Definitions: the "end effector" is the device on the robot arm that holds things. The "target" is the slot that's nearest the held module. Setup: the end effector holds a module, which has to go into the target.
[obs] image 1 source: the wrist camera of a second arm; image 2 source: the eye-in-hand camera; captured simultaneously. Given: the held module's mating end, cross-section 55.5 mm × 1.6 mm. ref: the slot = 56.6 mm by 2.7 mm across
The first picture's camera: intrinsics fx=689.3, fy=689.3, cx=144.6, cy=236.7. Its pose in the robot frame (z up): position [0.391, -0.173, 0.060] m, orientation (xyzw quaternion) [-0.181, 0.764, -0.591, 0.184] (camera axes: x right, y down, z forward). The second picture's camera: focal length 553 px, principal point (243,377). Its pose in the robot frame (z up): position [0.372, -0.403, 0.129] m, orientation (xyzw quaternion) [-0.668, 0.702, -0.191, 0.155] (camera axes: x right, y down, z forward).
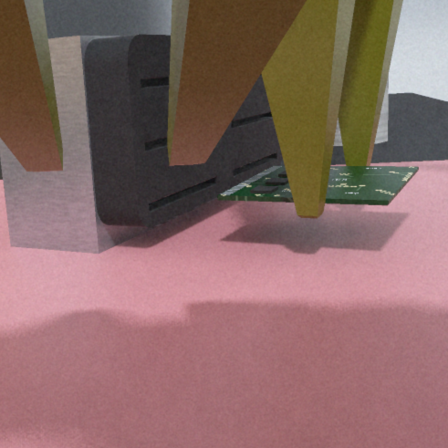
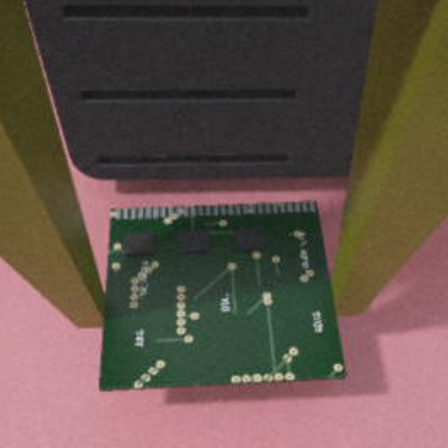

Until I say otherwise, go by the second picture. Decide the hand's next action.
Move the module 5.1 mm left and 3.9 mm away from the camera. Then guide it straight in.
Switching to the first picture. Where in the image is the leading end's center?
(247,181)
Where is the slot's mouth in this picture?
(186,192)
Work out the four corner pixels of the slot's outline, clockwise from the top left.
(149,203), (216,176), (217,183), (150,211)
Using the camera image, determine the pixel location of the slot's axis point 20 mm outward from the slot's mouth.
(236,194)
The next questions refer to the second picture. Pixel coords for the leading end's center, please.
(214,206)
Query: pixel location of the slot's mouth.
(194,160)
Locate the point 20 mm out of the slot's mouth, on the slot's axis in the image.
(196,210)
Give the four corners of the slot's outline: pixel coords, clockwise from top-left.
(96,157), (290,155), (289,162), (98,165)
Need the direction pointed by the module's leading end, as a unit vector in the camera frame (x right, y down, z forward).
[-0.06, -0.88, 0.47]
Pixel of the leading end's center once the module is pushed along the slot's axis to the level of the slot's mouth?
(211,149)
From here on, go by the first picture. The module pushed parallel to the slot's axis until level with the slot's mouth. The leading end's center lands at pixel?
(191,180)
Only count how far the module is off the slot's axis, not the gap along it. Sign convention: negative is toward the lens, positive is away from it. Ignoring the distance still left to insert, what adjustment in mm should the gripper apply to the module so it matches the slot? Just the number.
-4.3
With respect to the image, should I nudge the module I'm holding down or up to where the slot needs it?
down
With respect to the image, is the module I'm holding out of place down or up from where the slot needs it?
up
